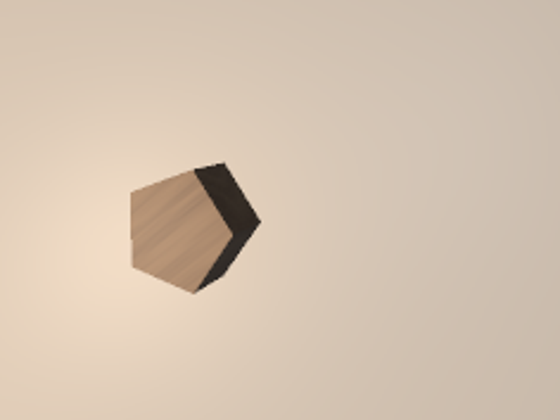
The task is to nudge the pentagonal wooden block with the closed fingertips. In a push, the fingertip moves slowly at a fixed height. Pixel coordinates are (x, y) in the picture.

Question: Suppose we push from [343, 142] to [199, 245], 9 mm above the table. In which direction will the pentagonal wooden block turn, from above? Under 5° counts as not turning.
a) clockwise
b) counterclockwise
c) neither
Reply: a
